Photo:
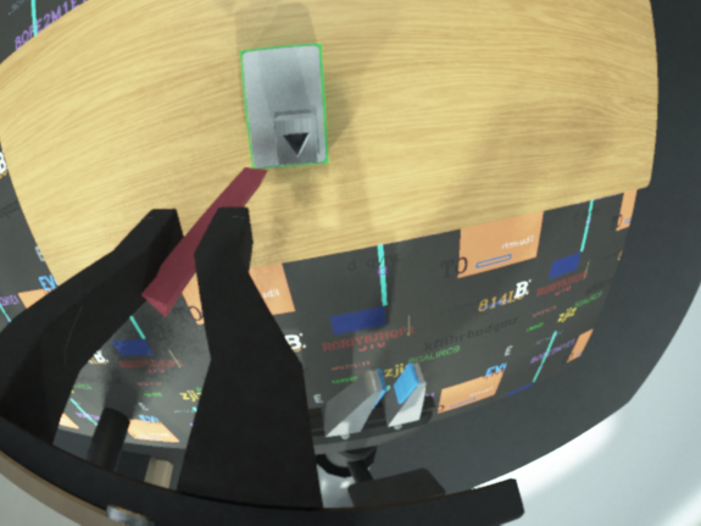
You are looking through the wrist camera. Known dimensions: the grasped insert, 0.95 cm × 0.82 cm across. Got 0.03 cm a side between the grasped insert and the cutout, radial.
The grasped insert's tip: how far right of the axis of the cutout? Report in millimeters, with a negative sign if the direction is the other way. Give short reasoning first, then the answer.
Tip at (257, 174), cutout at (296, 141)
Gap along the axis ≈ 12.6 mm
Pushed straight in, it lands at (261, 166)
Its miss has a component of 36.1 px left
Scale that way ≈ 2.51 px/mm
Offset = 36.1 / 2.51 = 14.4 mm
Answer: -14.4
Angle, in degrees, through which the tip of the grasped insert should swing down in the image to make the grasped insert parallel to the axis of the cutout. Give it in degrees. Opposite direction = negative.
17
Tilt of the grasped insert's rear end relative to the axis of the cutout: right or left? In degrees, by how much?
left, 21°
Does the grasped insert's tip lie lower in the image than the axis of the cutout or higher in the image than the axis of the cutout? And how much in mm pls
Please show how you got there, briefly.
Tip at (257, 174), cutout at (296, 141)
Gap along the axis ≈ 12.6 mm
Pushed straight in, it lands at (261, 166)
Its miss has a component of 24.1 px down in the image
Scale that way ≈ 2.45 px/mm
Offset = 24.1 / 2.45 = 9.8 mm
Answer: lower, 9.8 mm
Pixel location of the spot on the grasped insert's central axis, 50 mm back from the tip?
(177, 276)
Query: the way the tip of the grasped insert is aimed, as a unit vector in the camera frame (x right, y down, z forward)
[0.29, -0.66, 0.70]
